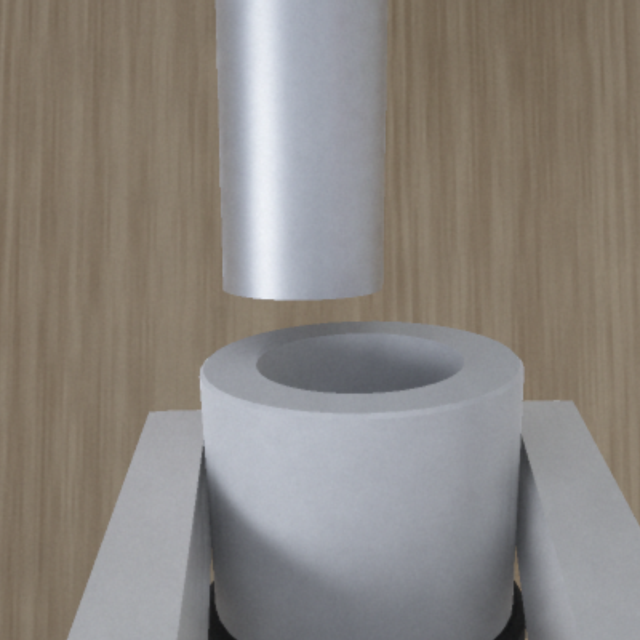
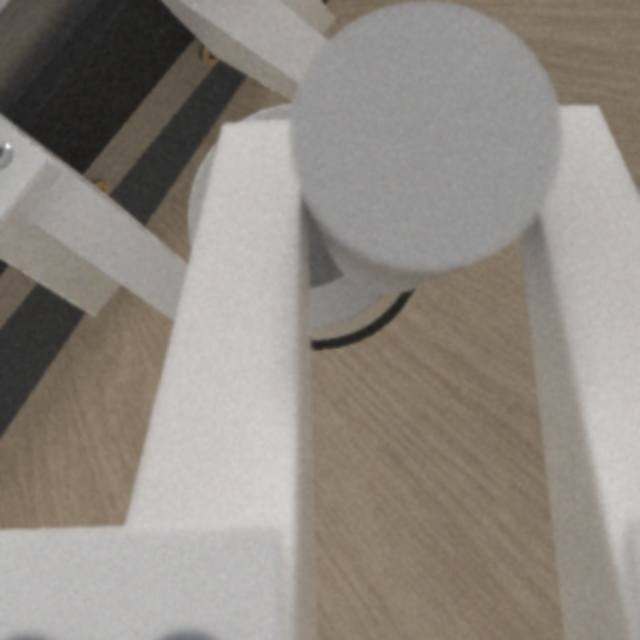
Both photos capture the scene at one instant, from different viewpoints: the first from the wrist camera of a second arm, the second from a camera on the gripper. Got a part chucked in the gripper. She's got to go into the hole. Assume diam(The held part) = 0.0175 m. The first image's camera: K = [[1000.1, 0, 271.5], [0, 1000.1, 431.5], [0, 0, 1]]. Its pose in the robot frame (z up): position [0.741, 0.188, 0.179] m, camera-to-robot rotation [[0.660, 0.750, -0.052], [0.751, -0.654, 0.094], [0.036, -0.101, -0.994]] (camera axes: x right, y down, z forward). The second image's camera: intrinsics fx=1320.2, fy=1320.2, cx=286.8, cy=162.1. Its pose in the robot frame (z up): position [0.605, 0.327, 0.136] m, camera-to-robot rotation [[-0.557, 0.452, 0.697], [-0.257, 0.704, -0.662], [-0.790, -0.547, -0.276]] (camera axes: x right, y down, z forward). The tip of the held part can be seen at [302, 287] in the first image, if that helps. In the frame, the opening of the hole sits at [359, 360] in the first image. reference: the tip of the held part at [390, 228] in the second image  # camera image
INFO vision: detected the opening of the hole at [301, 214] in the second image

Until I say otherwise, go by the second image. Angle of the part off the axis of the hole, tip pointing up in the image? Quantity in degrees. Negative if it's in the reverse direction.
4
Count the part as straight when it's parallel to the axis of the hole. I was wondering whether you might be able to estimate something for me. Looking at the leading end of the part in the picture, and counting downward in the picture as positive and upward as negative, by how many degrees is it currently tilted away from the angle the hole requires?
-4°
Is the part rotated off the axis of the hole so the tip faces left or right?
left
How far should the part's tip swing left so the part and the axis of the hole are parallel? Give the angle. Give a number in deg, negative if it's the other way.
-2
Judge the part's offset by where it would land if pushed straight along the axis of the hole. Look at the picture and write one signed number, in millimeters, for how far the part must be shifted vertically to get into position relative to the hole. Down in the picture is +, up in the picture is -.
-3 mm
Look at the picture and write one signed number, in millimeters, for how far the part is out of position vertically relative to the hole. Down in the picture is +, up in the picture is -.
+3 mm
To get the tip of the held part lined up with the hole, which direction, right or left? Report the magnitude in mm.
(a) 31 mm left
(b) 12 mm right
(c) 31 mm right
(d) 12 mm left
d
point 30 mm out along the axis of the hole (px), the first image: [355, 41]
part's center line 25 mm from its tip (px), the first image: [301, 44]
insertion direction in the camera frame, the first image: [0.04, 0.93, 0.35]
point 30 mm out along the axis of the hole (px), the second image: [279, 178]
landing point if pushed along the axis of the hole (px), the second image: [390, 233]
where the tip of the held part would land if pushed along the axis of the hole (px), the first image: [304, 332]
